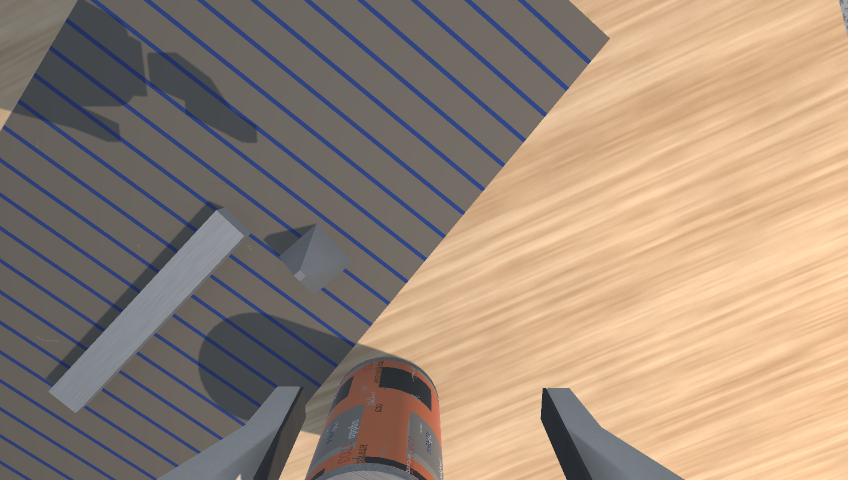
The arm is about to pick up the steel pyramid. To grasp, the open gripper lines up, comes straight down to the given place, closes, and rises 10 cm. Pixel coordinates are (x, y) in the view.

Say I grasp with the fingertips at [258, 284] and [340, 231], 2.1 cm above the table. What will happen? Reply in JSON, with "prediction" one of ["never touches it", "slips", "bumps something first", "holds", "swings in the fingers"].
{"prediction": "holds"}
